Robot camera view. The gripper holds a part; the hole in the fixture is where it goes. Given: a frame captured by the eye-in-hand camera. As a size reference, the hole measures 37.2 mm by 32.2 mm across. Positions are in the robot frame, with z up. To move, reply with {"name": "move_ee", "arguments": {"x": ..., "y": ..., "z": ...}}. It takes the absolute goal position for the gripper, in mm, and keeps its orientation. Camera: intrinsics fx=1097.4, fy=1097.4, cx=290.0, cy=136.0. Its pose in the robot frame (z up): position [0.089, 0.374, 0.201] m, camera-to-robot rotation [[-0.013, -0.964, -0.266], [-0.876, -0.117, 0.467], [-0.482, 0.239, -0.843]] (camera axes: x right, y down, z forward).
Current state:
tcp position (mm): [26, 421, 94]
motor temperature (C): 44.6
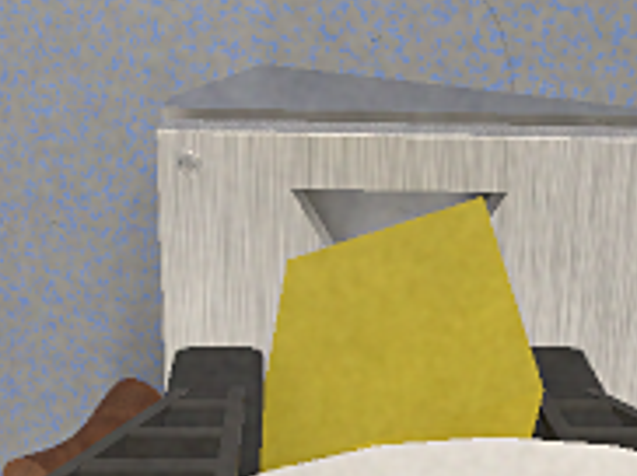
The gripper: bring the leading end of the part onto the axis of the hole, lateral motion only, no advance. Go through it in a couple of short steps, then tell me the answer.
Now at [26, 421, 94]
Move by [-6, 0, 0]
x: 26 - 6 = 20
y: 421 + 0 = 421
z: 94 + 0 = 94
Answer: {"name": "move_ee", "arguments": {"x": 20, "y": 421, "z": 94}}

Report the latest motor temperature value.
44.6 C
